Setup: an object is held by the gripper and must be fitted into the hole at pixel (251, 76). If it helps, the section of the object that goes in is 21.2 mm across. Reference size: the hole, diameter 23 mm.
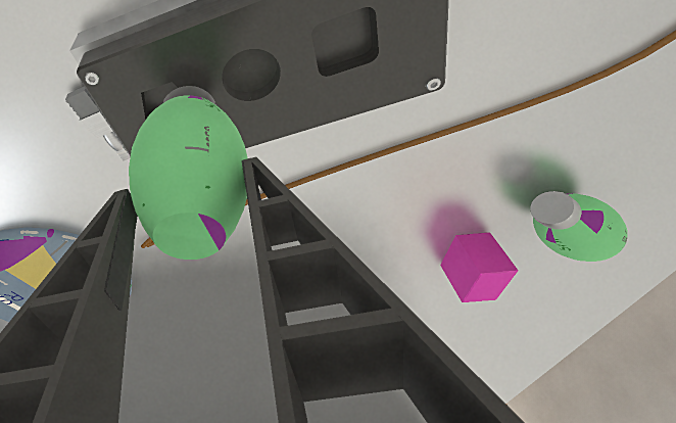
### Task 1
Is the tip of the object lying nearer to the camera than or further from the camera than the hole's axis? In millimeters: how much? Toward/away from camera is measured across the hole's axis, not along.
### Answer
Further, 5.0 mm

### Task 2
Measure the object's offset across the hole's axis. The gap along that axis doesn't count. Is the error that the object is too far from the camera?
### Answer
Yes
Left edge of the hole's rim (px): (222, 80)
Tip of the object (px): (189, 108)
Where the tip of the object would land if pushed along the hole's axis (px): (188, 96)
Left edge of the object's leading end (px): (163, 112)

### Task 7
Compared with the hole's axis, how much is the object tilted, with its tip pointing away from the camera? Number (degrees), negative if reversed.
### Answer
0
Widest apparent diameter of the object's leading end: 51 px
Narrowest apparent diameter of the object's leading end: 43 px
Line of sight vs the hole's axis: 31 deg
